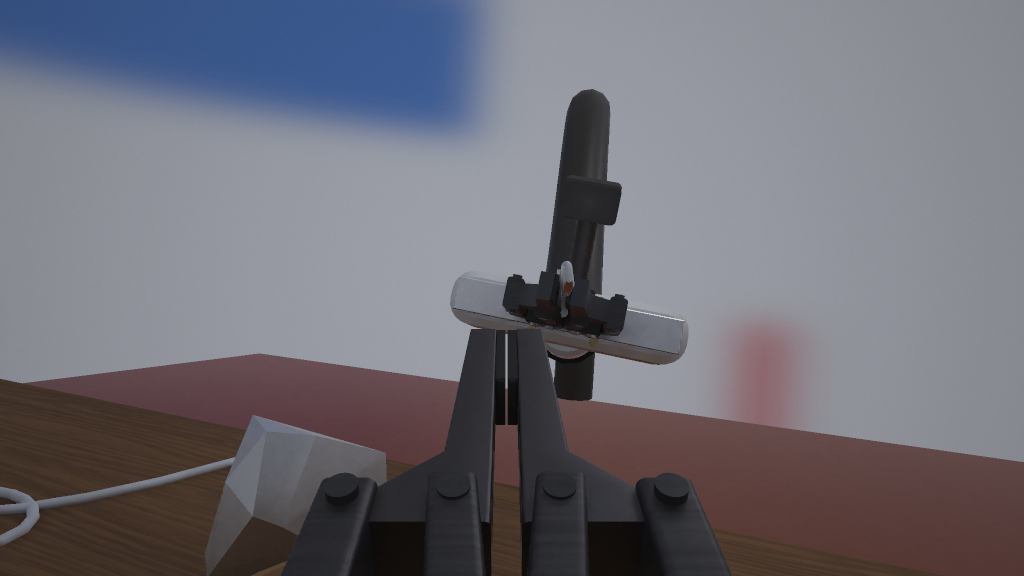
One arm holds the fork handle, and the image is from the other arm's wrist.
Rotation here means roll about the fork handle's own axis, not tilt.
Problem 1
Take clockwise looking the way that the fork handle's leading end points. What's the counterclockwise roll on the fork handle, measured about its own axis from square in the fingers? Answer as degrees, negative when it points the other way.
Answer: -19
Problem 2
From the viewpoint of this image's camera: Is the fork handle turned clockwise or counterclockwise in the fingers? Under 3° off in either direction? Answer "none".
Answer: Counterclockwise
